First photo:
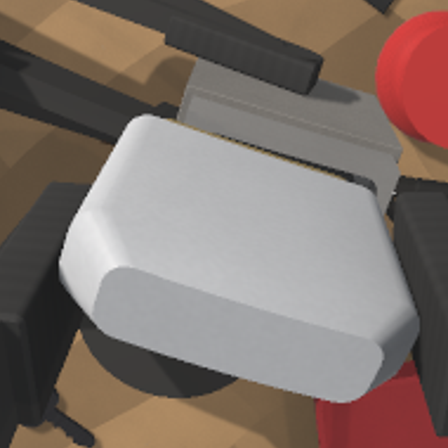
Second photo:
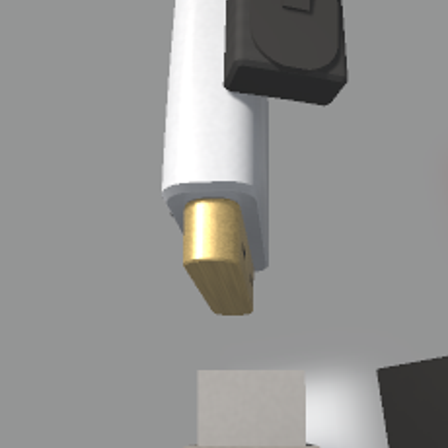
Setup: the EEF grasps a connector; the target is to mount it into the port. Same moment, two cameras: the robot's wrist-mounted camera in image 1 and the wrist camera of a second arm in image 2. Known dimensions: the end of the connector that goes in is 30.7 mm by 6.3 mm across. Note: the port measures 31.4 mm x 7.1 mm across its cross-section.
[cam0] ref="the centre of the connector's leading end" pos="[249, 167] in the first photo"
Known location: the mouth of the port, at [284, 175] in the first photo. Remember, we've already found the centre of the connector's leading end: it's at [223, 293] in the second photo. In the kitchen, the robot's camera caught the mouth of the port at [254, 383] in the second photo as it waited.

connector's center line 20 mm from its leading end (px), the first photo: [245, 227]
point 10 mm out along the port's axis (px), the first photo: [286, 200]
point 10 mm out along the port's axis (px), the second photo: [254, 313]
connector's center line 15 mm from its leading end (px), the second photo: [225, 187]
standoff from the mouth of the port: 11.3 mm
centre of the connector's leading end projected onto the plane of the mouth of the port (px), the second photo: [223, 379]
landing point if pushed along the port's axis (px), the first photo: [250, 141]
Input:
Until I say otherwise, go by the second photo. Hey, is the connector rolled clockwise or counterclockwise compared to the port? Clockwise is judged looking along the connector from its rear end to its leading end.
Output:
clockwise
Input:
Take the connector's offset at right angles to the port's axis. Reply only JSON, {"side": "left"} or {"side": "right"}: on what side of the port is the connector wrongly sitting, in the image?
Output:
{"side": "left"}
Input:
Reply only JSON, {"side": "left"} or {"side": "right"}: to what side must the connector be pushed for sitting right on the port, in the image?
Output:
{"side": "right"}
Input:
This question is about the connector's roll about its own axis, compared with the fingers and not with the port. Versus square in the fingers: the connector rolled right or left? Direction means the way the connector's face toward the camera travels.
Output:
left
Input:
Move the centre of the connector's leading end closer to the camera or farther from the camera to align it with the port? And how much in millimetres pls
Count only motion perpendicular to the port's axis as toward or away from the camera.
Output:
6.8 mm farther
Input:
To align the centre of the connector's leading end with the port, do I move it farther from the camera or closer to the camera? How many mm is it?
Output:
6.8 mm farther
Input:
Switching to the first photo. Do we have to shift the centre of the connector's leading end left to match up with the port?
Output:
no
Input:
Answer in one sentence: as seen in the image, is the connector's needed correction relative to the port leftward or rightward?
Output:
Its needed correction is rightward.
